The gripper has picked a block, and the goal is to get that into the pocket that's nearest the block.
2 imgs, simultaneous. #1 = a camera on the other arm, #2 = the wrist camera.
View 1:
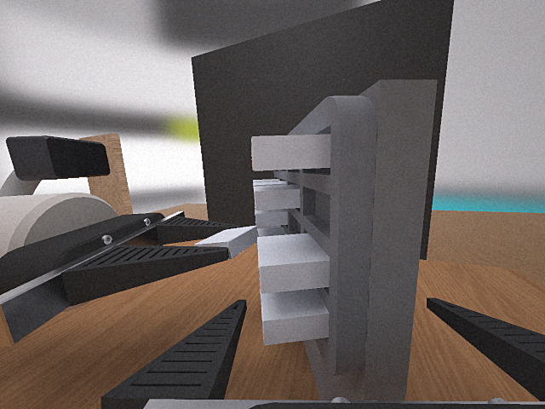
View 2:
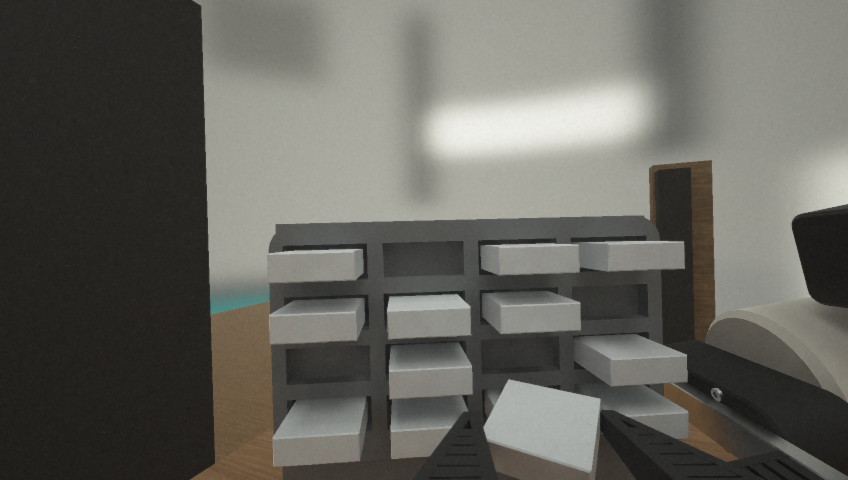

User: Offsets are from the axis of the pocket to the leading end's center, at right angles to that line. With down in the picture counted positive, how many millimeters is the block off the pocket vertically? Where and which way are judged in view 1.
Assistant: 5.1 mm
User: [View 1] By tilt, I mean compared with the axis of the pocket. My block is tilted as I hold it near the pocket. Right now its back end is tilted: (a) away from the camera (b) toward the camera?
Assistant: a
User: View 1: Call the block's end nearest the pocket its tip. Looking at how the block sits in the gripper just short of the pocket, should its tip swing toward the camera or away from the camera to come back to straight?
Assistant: Its tip should swing 37° away from the camera.
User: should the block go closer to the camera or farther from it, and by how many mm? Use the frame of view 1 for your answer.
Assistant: closer to the camera, 1.4 mm
